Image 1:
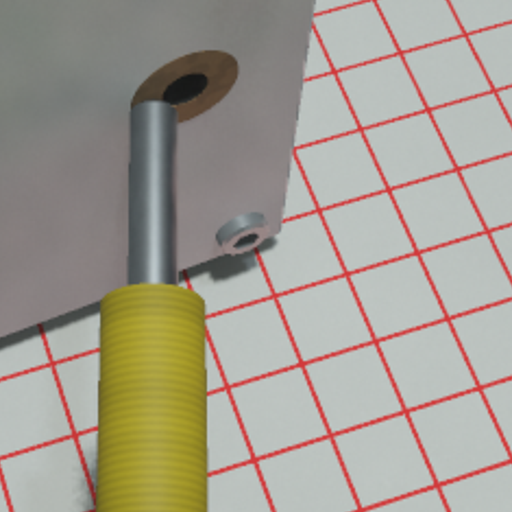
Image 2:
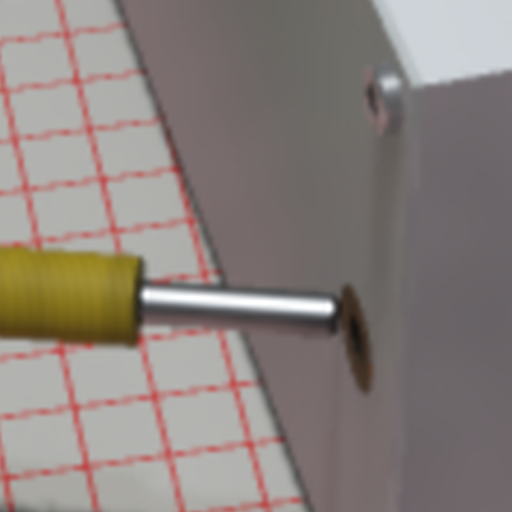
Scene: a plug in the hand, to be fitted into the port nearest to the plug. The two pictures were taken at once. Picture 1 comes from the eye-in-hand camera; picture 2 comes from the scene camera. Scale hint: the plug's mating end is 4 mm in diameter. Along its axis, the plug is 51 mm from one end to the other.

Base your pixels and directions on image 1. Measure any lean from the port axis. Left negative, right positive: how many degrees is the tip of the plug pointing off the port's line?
22.0°
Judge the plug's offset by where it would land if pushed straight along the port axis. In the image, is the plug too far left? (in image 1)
Yes
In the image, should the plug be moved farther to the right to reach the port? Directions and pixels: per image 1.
Yes
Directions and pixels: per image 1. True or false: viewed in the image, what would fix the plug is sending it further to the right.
True
